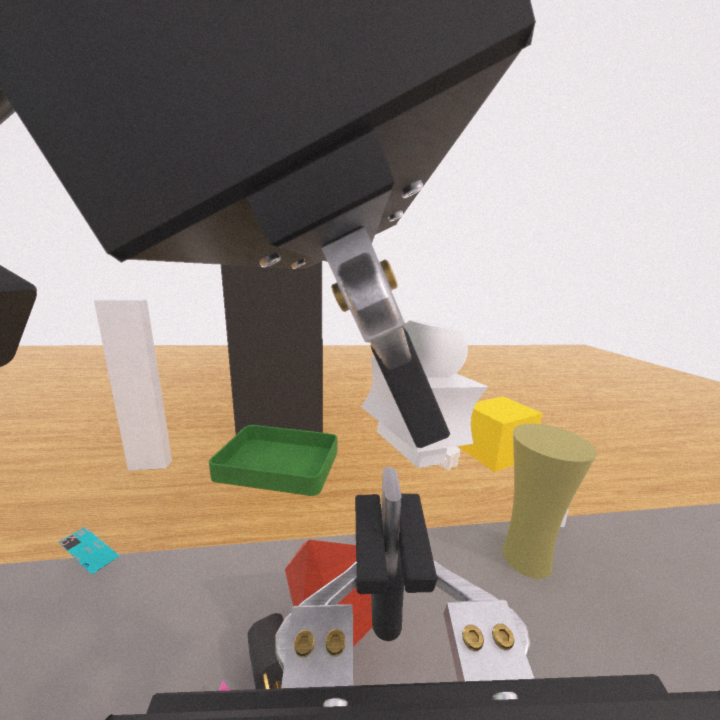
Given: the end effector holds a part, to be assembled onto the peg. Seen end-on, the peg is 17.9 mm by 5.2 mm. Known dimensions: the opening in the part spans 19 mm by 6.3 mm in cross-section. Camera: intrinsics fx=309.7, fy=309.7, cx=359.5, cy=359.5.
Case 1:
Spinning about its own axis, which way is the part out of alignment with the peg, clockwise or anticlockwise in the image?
It's out anticlockwise.
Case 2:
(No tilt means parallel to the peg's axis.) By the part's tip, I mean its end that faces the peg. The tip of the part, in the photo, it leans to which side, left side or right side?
left
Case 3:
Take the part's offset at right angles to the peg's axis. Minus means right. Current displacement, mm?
-5.0 mm
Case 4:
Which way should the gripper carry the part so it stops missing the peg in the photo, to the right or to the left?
It should carry it to the left.
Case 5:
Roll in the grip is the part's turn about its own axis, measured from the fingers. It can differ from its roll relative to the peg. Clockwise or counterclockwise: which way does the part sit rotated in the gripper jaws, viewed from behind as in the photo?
Counterclockwise
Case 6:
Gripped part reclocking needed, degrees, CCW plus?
-29°
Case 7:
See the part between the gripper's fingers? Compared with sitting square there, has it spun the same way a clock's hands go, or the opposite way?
It has spun the opposite way to a clock's hands, by 29°.
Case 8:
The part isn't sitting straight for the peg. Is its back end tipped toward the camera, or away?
Away
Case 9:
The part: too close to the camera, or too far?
Too far
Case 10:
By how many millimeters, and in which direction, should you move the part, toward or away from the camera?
2.9 mm toward the camera
